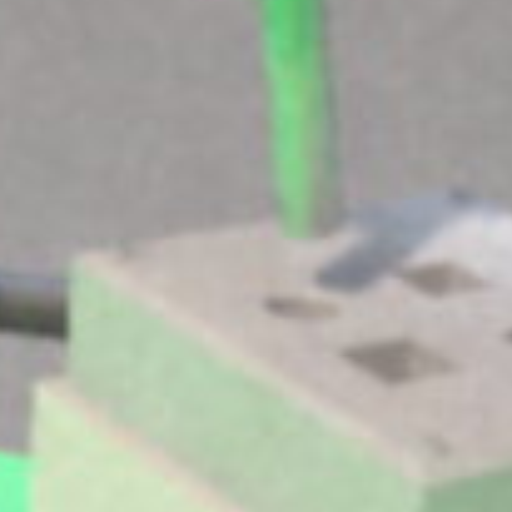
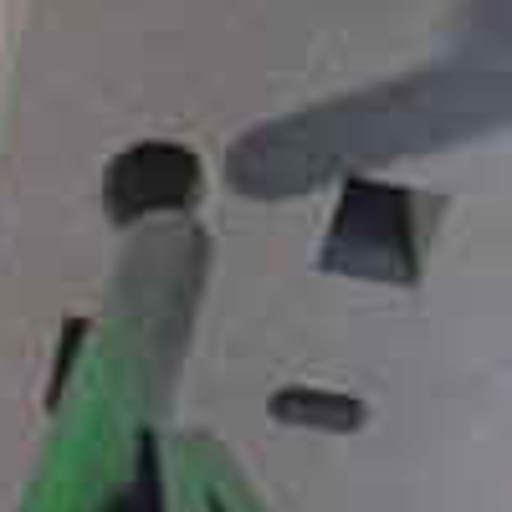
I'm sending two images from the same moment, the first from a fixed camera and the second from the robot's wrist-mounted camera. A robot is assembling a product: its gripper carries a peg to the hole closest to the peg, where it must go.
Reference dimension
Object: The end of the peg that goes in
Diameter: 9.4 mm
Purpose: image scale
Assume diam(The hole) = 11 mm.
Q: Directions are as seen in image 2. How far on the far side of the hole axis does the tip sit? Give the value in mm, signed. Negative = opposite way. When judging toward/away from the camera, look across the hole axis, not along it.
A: 0.7

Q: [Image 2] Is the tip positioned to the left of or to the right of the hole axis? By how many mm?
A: right, 0.2 mm

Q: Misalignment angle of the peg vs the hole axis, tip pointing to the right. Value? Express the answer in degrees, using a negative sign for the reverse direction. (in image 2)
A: 13

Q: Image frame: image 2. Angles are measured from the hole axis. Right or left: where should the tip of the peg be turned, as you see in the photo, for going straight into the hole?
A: left
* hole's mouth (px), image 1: (303, 303)
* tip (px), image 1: (313, 224)
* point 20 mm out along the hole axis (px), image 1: (311, 175)
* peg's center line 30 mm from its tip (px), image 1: (297, 41)
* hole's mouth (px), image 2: (158, 191)
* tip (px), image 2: (168, 249)
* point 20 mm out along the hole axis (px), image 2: (169, 280)
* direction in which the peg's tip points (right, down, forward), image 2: [0.21, -0.53, 0.82]
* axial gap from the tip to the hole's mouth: 12.4 mm
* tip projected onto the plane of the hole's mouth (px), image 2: (161, 196)
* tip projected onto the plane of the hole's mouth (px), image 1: (308, 304)

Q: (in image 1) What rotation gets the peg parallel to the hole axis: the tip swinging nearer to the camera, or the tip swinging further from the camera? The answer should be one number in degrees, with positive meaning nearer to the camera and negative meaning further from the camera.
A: 10

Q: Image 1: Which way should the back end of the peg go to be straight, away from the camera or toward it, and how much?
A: Away from the camera, 10 degrees.

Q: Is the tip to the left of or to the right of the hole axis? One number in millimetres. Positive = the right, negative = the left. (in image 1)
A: 0.7
